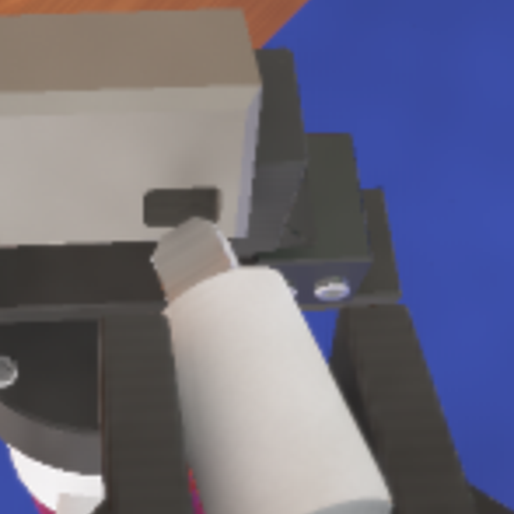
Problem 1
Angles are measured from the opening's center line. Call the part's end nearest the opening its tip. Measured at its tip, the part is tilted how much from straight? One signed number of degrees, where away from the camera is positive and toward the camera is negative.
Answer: +3°

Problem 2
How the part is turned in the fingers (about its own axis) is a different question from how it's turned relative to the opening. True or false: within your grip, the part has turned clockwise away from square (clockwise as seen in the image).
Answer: False

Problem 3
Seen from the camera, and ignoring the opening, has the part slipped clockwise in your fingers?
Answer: No

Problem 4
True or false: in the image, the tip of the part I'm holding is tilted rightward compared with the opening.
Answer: False

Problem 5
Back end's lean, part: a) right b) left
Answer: a

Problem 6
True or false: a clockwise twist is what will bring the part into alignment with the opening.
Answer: True

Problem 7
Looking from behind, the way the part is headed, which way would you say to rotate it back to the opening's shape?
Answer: Clockwise.
